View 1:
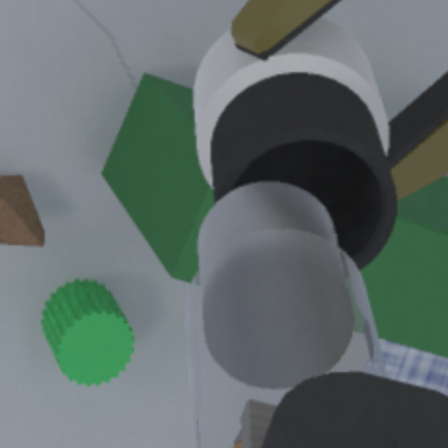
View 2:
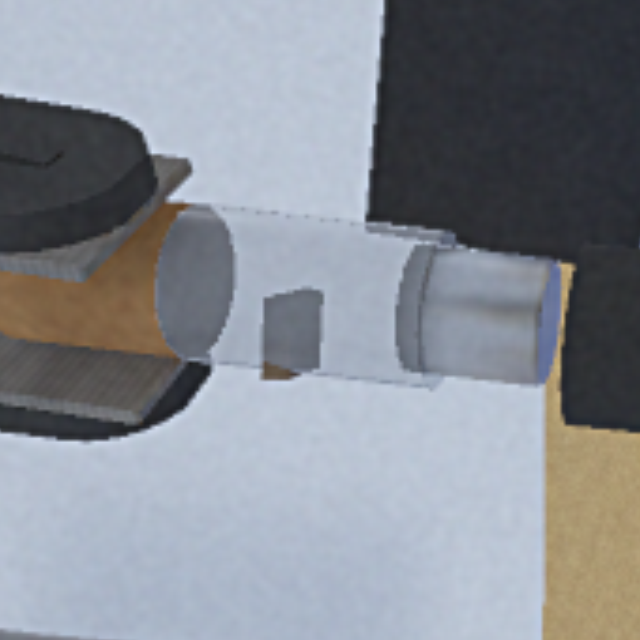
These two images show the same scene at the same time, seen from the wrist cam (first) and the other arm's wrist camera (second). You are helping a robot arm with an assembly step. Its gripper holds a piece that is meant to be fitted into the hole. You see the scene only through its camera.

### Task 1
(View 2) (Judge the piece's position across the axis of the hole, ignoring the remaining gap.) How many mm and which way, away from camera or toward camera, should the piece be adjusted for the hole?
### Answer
5.0 mm toward the camera.
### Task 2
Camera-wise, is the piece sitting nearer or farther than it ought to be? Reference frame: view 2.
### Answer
farther
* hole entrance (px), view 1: [306, 210]
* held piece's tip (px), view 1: [266, 239]
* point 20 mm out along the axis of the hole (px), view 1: [327, 316]
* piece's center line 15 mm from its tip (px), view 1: [278, 319]
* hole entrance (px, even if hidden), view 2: [577, 334]
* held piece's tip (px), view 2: [550, 323]
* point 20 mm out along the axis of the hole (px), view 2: [403, 316]
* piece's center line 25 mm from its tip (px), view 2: [341, 299]
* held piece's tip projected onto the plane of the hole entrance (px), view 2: [584, 327]
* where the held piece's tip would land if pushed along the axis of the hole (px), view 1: [263, 219]
